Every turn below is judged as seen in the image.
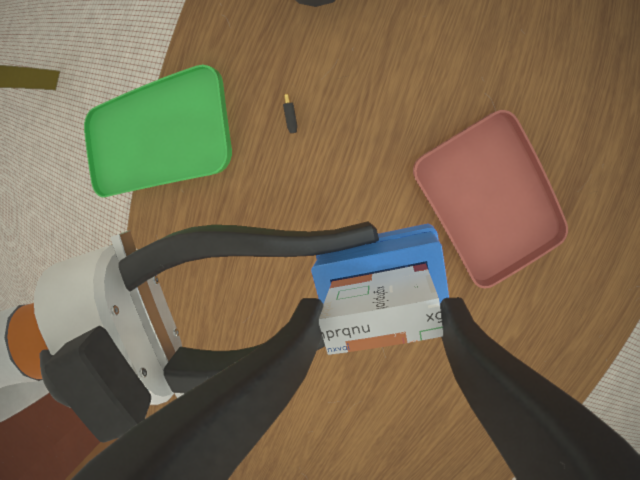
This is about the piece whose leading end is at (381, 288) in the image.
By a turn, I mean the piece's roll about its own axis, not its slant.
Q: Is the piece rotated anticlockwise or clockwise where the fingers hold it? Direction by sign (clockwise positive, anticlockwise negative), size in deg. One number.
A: -11
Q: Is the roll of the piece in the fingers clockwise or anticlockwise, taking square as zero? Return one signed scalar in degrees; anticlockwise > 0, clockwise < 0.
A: 11
